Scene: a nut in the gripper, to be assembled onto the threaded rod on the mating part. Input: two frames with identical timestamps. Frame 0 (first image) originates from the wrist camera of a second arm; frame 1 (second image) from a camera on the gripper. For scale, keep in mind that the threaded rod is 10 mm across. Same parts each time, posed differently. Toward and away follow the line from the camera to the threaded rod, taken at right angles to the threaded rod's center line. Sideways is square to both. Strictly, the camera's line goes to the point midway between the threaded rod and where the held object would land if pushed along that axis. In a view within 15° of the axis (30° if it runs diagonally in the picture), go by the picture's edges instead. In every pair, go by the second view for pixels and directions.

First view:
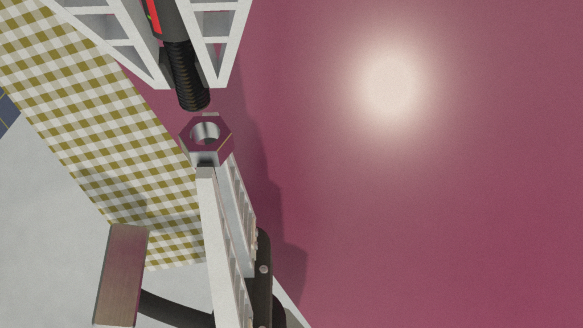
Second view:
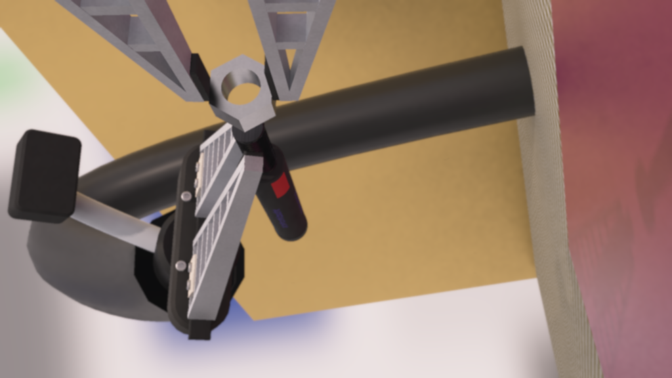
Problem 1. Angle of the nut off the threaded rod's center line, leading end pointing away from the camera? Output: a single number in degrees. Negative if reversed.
0
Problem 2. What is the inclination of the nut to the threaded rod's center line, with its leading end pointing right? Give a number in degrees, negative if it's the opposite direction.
0
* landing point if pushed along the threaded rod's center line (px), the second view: [257, 127]
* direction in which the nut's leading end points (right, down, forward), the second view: [0.05, 0.29, 0.95]

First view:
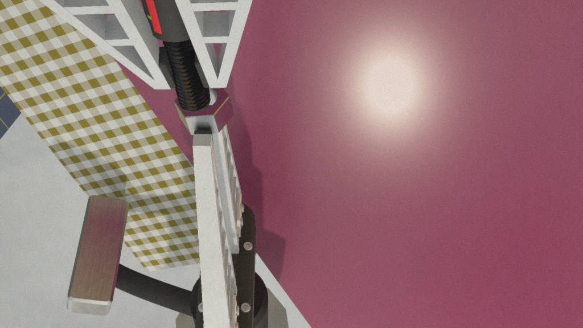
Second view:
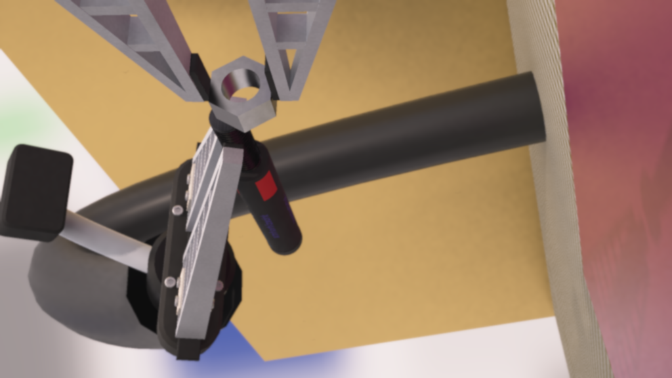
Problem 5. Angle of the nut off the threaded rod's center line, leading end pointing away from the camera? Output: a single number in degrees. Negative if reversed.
-4
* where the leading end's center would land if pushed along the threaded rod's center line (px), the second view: [252, 114]
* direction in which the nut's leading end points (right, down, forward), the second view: [0.10, 0.42, 0.90]

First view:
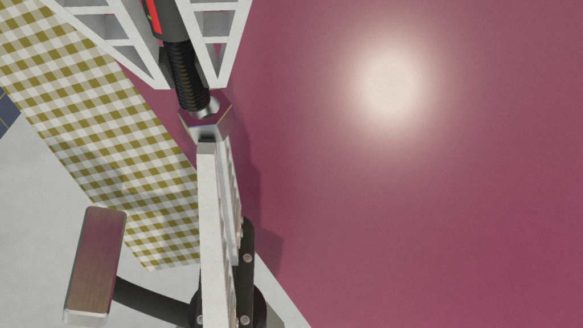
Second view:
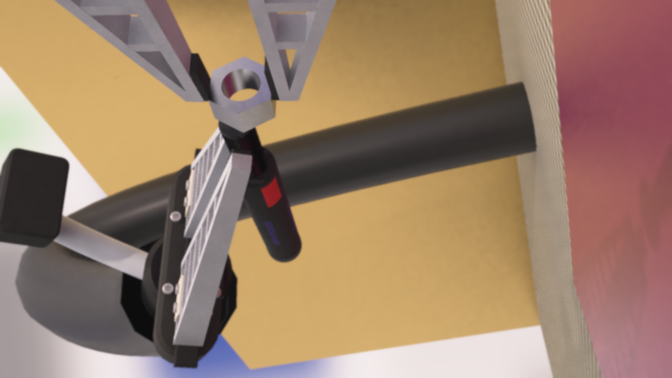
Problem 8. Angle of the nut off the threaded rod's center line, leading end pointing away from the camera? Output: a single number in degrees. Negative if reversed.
-7
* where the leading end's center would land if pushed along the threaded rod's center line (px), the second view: [251, 117]
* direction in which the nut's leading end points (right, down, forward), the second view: [0.06, 0.48, 0.88]

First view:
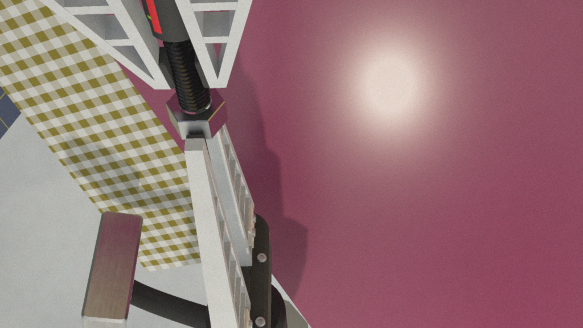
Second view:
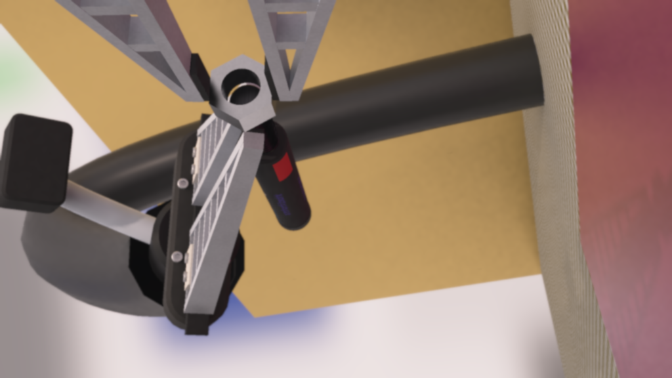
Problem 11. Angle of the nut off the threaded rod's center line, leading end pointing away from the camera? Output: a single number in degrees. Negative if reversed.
0
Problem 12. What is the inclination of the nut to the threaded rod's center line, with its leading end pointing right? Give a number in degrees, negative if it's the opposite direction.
0
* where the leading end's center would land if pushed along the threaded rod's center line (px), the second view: [246, 100]
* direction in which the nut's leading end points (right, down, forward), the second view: [0.05, 0.29, 0.96]
